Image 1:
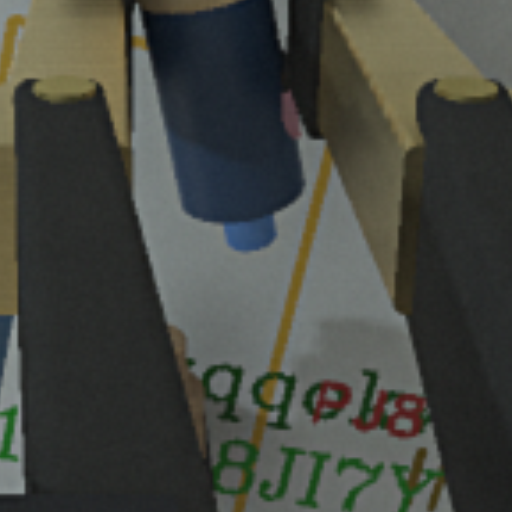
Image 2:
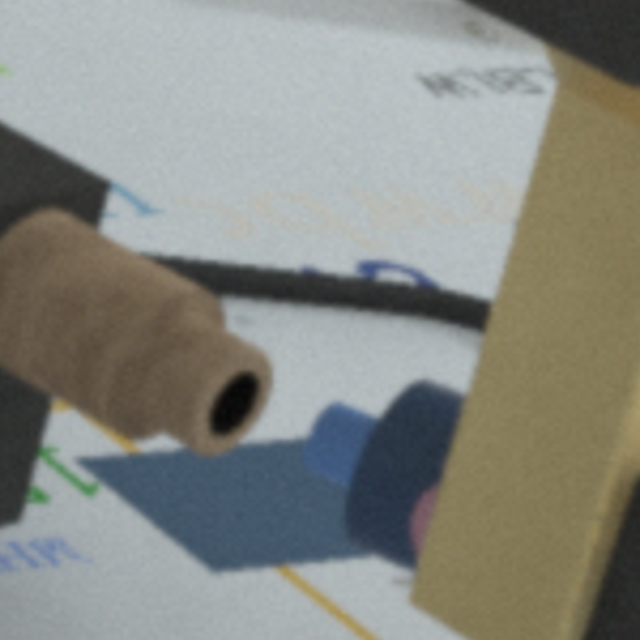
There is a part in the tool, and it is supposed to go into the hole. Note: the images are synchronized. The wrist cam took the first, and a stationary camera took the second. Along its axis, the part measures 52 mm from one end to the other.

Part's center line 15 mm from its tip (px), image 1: [229, 123]

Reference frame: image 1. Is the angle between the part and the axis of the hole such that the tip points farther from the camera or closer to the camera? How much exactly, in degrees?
3.3° farther

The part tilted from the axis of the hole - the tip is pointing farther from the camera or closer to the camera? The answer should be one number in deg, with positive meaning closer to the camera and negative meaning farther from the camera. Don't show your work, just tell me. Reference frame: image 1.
-3.3

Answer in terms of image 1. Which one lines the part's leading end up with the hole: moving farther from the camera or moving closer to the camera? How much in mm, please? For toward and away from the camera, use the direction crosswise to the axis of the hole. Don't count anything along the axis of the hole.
7.2 mm farther

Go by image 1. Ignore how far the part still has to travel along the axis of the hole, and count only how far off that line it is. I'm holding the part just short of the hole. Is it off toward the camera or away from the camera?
It's off toward the camera.
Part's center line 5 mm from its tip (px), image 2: [379, 458]
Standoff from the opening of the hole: 17.1 mm
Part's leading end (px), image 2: [322, 435]
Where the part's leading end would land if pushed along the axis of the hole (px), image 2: [159, 343]
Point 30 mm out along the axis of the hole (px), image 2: [522, 568]
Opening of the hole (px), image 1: [146, 338]
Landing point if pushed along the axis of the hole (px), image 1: [252, 368]
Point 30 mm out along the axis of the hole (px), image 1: [140, 114]

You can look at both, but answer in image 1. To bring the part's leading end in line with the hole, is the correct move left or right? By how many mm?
12.9 mm left

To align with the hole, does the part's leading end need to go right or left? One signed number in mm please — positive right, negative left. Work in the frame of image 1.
-12.9
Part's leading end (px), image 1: [251, 239]

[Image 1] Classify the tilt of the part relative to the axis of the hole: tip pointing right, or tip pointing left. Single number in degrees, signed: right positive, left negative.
+9.9

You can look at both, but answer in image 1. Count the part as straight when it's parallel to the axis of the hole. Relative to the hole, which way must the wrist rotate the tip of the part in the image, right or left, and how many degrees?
Left, 9.9 degrees
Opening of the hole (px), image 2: [234, 404]
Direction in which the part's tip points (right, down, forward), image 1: [0.20, 0.91, 0.37]

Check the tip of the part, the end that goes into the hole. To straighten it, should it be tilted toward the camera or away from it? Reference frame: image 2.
Away from it

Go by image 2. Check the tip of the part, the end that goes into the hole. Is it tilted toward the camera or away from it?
Toward the camera
